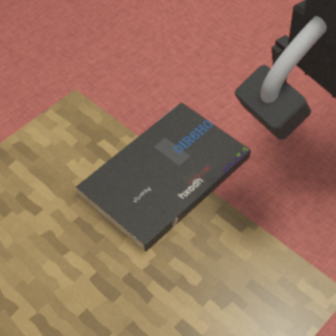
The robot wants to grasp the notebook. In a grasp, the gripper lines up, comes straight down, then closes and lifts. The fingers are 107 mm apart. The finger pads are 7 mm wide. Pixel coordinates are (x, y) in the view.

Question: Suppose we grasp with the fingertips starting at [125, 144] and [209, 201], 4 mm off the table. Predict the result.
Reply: It's held firmly, and lifts cleanly.
